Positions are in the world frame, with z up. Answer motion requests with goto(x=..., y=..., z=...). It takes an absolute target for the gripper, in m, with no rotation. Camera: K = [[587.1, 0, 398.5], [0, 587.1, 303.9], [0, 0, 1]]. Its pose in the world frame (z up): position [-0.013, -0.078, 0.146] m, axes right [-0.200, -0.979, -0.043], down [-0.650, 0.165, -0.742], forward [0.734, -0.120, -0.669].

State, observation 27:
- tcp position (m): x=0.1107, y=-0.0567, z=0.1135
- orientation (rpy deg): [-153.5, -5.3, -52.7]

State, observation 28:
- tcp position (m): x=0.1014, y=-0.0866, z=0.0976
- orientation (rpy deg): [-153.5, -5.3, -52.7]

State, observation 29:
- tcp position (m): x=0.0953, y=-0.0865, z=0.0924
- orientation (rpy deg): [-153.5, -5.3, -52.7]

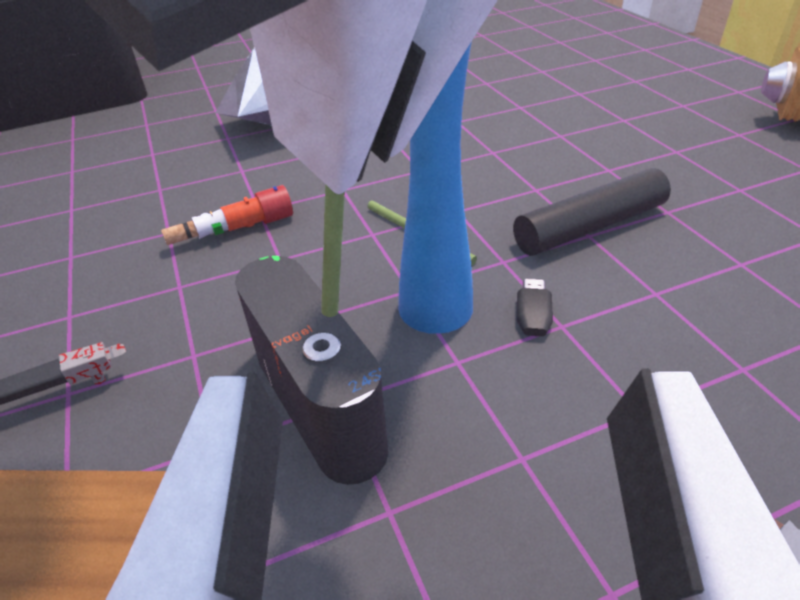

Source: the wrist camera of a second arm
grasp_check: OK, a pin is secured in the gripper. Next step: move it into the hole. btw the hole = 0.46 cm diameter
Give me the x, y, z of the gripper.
x=0.0953, y=-0.0865, z=0.0924
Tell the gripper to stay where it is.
goto(x=0.0953, y=-0.0865, z=0.0924)
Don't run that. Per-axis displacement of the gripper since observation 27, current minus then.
x=-0.0154, y=-0.0298, z=-0.0211
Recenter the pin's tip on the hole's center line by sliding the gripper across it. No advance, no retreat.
goto(x=0.0968, y=-0.0828, z=0.0924)
